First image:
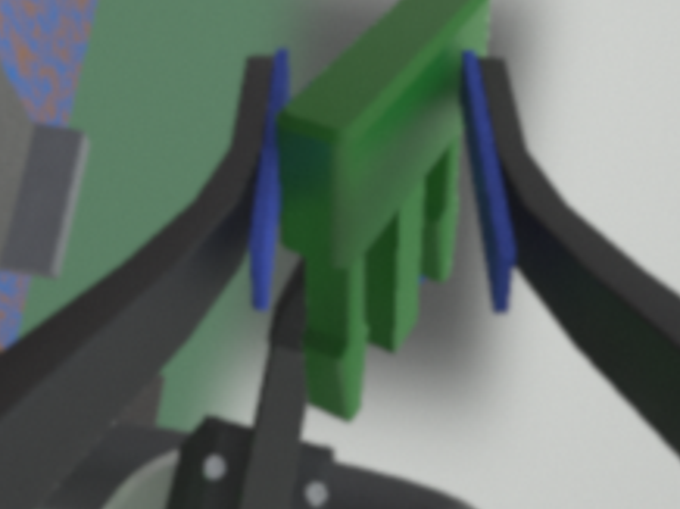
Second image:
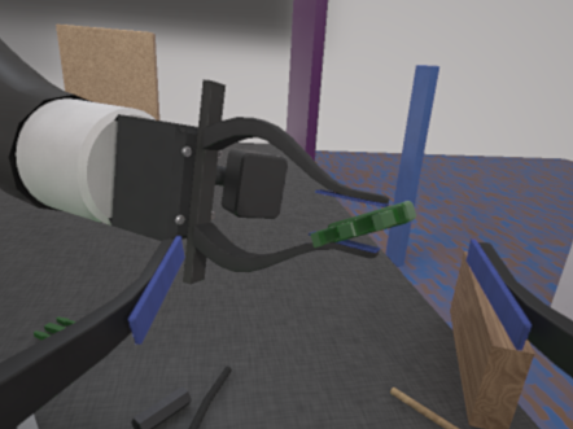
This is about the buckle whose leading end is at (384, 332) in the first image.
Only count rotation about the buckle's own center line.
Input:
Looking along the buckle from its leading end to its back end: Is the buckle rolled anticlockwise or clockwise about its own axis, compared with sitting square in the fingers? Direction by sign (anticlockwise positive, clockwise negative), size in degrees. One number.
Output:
28.1
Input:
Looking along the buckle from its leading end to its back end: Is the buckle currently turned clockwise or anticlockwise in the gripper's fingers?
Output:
anticlockwise
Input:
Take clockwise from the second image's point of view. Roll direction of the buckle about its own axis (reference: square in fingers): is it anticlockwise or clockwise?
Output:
anticlockwise
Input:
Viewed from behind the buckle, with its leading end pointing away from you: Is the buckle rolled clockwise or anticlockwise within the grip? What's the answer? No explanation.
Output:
clockwise
